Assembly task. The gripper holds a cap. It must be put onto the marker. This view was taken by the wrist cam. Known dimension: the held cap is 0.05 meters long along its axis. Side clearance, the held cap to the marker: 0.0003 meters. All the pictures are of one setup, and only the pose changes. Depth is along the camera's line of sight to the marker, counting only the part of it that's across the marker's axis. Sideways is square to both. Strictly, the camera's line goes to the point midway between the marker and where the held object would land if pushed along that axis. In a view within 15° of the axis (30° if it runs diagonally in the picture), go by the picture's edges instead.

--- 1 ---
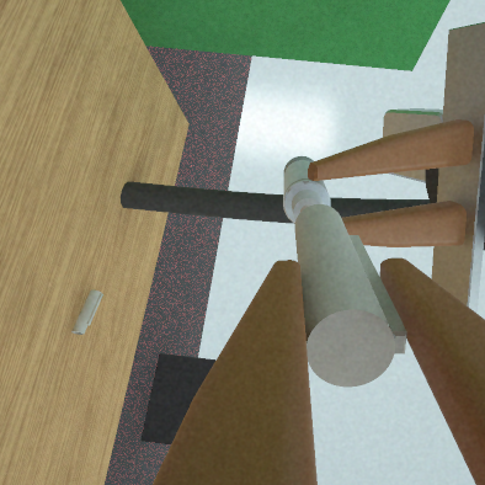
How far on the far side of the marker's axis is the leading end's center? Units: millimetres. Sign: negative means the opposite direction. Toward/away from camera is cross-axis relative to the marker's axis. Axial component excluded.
1
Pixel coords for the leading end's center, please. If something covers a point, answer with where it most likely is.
(318, 226)
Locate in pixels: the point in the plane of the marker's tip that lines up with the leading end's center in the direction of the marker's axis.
(316, 218)
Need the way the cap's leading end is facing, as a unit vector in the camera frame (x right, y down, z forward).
[-0.03, -0.22, 0.98]

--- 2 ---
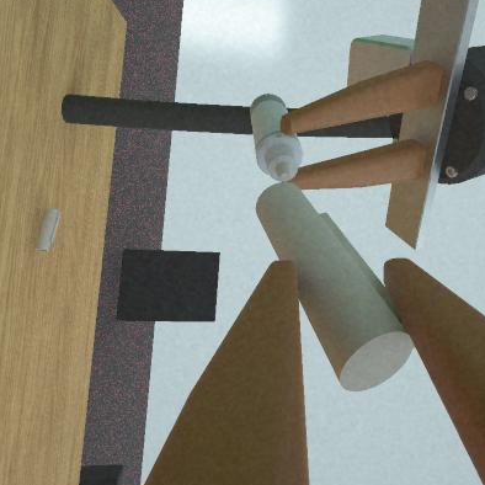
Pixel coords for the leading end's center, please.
(279, 203)
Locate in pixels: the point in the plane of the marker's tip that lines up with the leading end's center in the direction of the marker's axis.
(274, 178)
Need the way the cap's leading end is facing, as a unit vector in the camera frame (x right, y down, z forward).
[-0.35, -0.44, 0.82]

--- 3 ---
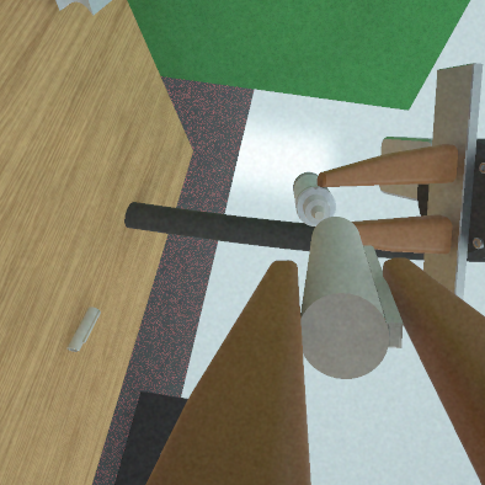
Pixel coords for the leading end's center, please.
(335, 239)
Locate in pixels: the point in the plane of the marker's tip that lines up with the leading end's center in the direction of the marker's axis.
(325, 215)
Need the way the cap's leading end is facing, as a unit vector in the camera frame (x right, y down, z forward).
[0.10, -0.09, 0.99]
